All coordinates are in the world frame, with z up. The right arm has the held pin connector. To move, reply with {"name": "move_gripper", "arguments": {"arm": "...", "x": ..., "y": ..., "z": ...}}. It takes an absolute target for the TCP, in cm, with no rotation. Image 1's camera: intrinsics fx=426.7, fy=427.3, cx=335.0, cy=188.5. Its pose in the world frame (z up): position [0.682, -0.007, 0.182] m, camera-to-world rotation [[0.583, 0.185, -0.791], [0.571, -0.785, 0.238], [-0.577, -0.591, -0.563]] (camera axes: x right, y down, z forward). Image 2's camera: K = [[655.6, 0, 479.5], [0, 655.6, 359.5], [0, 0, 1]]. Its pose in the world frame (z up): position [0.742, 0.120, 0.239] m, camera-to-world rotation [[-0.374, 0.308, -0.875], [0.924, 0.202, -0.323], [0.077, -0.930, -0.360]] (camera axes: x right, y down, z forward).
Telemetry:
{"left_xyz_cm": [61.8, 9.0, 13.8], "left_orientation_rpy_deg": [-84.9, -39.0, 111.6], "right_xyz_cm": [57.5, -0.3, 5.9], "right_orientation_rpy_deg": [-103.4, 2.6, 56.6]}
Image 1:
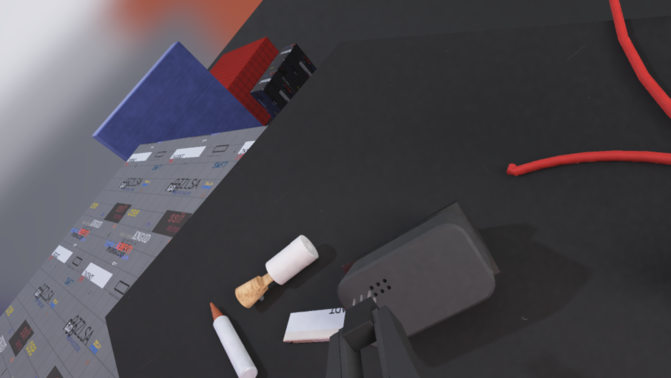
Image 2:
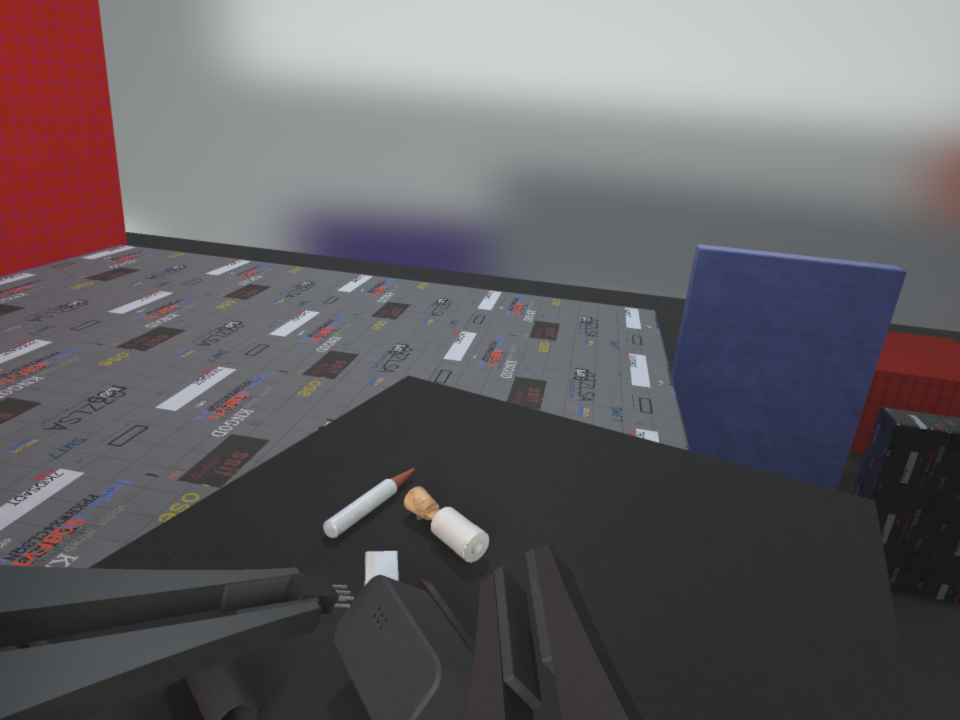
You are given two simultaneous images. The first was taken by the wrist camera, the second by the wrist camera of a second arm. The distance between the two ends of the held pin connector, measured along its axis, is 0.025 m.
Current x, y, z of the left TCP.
[61.8, 9.0, 13.8]
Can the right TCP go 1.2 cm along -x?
{"name": "move_gripper", "arguments": {"arm": "right", "x": 56.3, "y": -0.3, "z": 5.9}}
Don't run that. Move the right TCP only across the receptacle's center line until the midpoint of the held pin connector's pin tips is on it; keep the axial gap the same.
{"name": "move_gripper", "arguments": {"arm": "right", "x": 57.7, "y": -0.3, "z": 5.6}}
